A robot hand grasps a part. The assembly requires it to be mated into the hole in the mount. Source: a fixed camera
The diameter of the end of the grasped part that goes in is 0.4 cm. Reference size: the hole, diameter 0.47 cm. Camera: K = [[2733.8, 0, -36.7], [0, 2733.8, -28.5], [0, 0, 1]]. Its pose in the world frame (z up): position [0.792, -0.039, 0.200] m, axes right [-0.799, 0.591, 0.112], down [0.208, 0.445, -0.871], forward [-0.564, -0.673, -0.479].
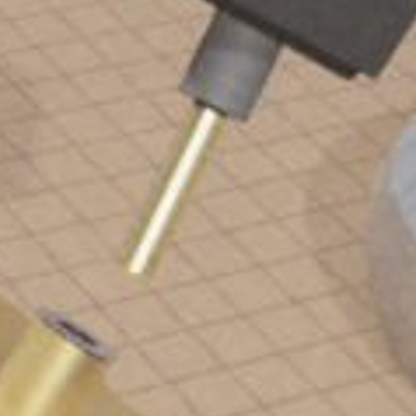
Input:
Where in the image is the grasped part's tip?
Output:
[130, 275]

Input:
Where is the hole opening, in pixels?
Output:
[77, 333]

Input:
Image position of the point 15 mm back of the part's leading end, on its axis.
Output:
[198, 134]

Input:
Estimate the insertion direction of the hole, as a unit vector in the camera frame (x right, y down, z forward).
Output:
[-0.53, 0.84, 0.09]

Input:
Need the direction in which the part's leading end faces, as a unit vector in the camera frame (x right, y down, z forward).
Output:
[-0.44, 0.90, -0.05]

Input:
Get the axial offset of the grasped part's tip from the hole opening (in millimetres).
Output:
8

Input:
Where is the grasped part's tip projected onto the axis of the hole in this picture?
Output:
[121, 265]

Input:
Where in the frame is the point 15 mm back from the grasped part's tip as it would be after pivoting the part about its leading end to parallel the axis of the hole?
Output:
[214, 144]

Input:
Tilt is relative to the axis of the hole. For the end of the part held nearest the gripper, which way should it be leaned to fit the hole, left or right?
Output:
right

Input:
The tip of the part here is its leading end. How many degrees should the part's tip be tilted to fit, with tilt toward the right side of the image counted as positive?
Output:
-7.0°

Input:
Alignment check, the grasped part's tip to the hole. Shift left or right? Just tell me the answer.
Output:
left

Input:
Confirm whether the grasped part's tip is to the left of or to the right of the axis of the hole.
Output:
right

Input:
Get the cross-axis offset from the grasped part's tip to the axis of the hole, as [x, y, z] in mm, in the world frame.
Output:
[-0.9, -2.3, -0.6]

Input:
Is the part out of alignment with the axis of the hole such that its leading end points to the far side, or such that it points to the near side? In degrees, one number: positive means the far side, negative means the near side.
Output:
-7.7

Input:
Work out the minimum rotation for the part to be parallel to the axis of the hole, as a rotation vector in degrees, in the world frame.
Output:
[-9, 2, -6]

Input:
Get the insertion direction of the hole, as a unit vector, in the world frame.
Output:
[0.55, 0.00, -0.84]

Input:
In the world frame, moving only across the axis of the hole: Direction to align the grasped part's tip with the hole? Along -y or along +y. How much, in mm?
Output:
2 mm -y
